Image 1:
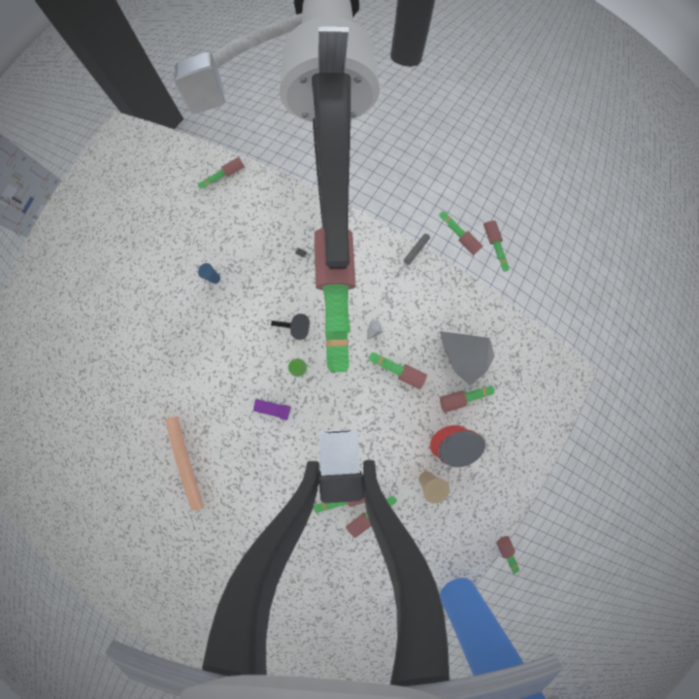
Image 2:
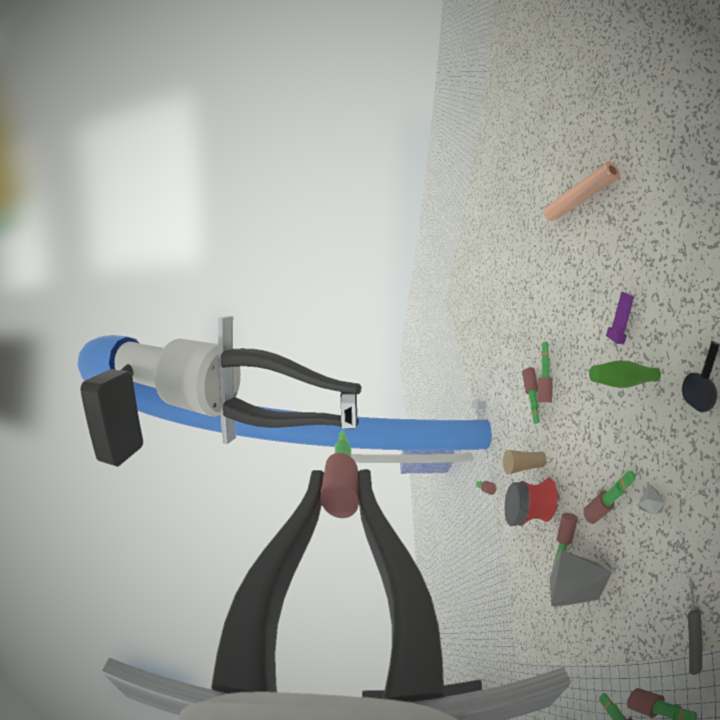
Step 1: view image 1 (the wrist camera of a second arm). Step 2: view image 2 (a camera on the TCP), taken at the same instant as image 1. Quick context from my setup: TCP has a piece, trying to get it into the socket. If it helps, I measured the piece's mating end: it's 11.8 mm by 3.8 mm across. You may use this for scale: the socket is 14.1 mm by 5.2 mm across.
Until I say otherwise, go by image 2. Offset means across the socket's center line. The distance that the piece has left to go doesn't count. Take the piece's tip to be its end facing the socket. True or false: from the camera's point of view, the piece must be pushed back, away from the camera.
False

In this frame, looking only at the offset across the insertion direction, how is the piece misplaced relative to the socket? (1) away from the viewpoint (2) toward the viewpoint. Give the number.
1

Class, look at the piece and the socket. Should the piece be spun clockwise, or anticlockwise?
clockwise

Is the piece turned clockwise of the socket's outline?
No.

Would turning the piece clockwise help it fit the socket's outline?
Yes.

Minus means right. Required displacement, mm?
-2 mm
